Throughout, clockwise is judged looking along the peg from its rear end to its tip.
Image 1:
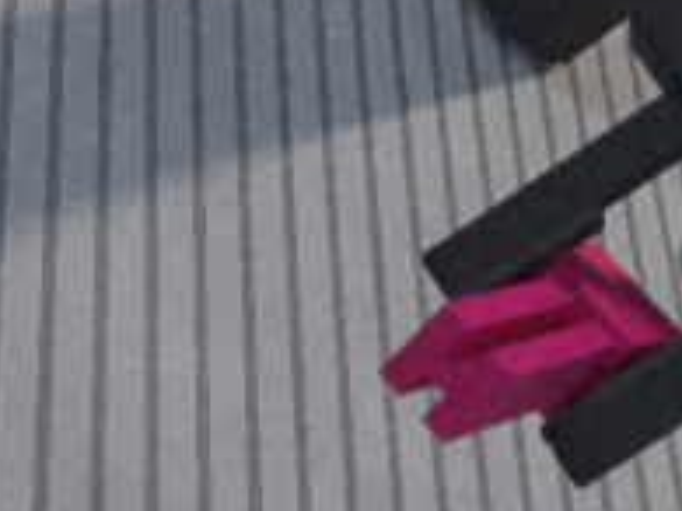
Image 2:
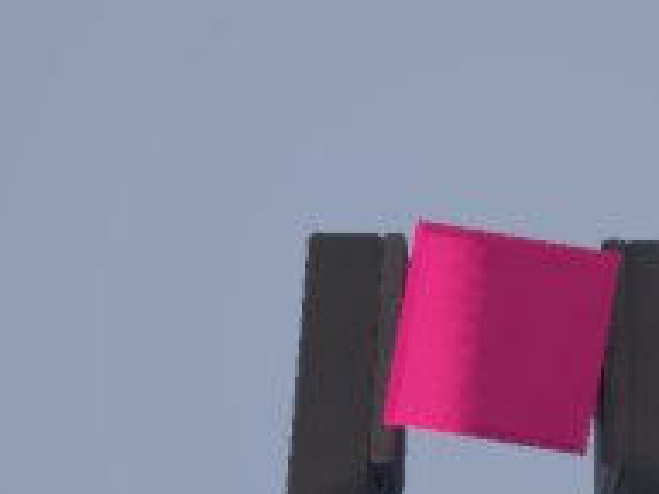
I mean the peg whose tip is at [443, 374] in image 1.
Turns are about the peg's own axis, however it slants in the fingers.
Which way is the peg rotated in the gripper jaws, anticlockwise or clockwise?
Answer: clockwise
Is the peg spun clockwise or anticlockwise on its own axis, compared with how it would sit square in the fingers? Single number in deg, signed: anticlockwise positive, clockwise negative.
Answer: -8
